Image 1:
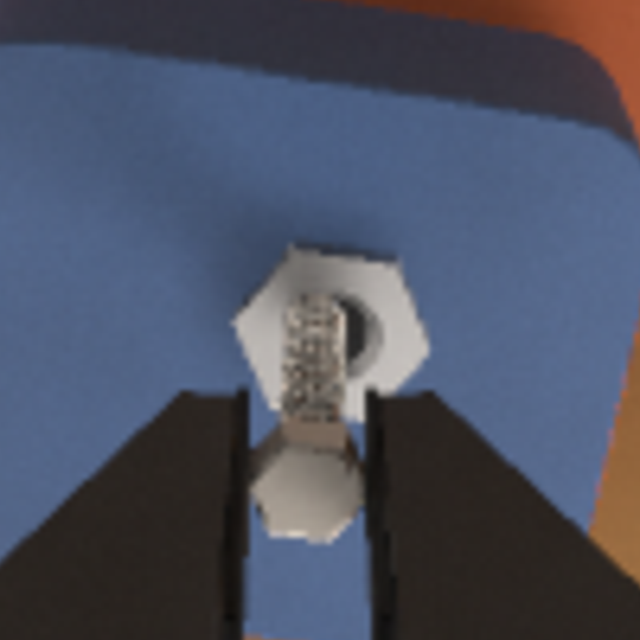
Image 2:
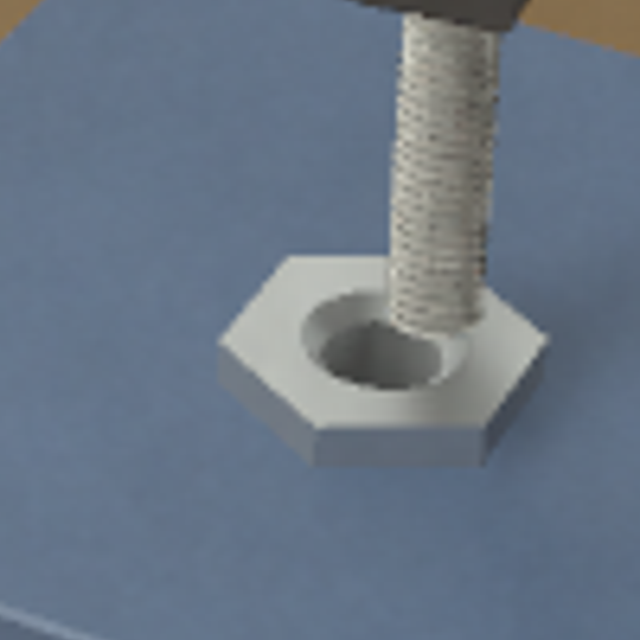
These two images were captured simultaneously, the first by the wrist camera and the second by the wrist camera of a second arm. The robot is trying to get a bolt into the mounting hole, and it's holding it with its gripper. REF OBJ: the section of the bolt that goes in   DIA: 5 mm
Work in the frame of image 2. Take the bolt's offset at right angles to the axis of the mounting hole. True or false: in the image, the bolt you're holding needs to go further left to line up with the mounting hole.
True
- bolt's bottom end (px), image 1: (316, 319)
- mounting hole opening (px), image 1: (332, 337)
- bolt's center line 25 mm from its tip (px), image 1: (308, 462)
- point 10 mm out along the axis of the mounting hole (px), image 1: (332, 388)
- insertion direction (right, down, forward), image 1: [0.01, -0.41, 0.91]
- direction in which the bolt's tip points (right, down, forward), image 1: [0.03, -0.44, 0.90]
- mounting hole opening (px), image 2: (383, 339)
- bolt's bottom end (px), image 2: (433, 314)
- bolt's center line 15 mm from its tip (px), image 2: (450, 61)
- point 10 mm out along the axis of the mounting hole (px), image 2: (397, 176)
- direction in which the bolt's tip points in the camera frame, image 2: [-0.01, 0.86, 0.51]
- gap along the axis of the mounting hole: 1.2 mm
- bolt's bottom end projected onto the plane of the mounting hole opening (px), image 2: (432, 333)
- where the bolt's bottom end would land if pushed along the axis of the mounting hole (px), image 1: (316, 313)
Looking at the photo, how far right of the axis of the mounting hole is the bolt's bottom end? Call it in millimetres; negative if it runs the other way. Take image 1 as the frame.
-1.3
